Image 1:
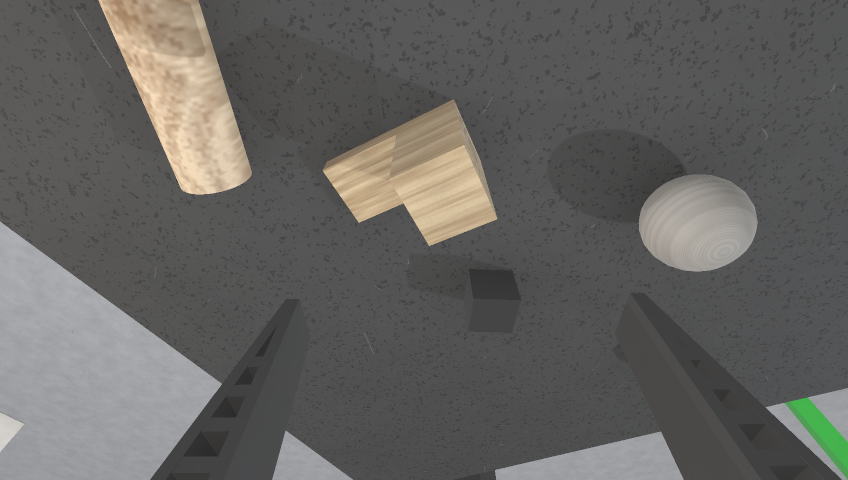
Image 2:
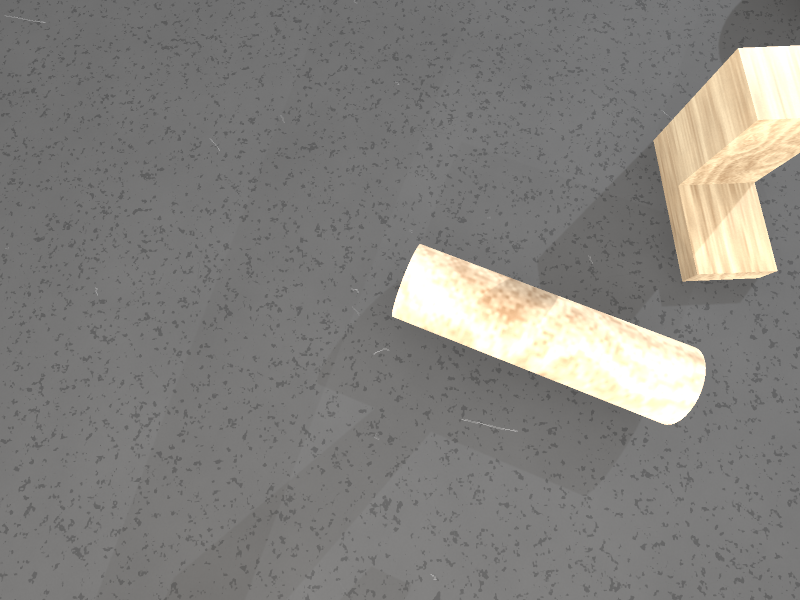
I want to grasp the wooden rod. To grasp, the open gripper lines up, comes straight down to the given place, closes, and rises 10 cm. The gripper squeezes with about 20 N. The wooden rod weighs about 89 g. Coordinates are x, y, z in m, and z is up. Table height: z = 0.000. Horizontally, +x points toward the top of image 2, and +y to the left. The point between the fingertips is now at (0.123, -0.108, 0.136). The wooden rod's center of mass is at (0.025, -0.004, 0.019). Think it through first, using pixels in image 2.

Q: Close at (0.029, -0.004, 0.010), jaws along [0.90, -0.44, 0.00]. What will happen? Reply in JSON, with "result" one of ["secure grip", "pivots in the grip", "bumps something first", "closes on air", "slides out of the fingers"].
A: Open fingertips: (493, 416) and (568, 241)
Their height above the table: 0.010 m
Way in: clear.
The fingers overlap it by 0.028 m from their tips.
Width at the pads: 0.038 m
Once gripped, the pads press on it head-on.
Weight: about 89 g
Center of mass: (537, 331), 0.002 m horizontally from the middle of where it's gripped
The pads can hold that.
Answer: {"result": "secure grip"}
